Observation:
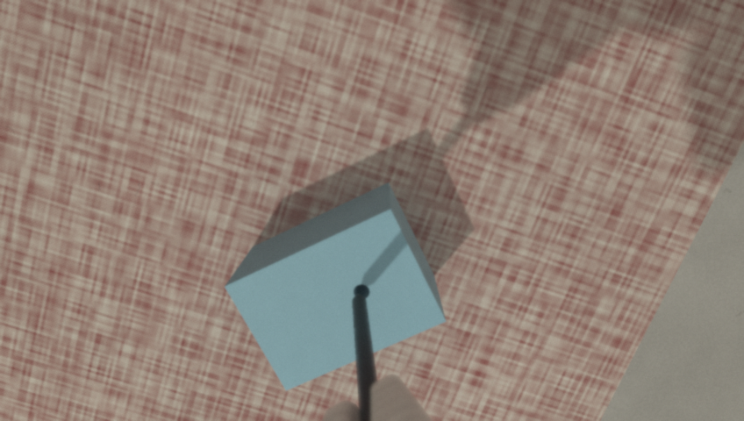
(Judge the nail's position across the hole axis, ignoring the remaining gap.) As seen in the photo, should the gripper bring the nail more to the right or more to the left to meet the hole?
It should bring it more to the right.
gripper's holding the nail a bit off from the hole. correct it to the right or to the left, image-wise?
to the right
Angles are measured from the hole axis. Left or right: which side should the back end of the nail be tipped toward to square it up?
Left
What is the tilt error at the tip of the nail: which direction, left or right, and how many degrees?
Left, 4°
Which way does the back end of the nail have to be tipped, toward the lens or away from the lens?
Away from the lens
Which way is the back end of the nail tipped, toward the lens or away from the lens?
Toward the lens
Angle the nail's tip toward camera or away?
toward
